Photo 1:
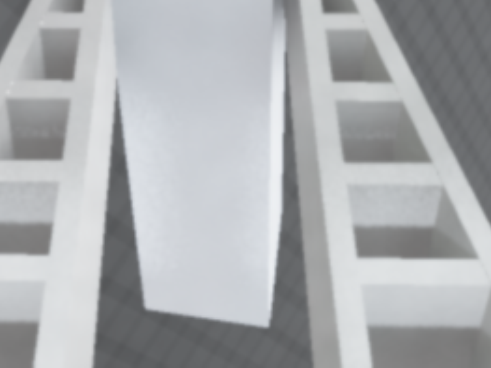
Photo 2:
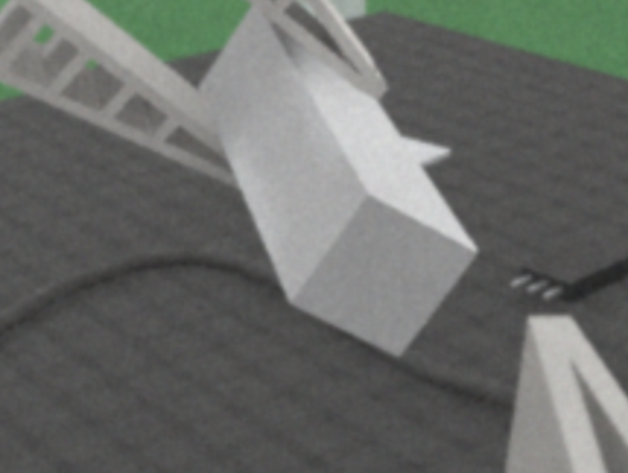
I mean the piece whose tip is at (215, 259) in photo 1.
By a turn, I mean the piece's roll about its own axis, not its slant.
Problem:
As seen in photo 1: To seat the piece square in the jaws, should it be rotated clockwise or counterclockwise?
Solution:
counterclockwise
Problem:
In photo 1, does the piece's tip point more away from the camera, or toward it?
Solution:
away
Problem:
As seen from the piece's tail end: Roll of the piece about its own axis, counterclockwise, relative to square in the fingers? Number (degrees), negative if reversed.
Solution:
-9
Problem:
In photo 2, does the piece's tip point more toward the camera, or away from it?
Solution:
toward
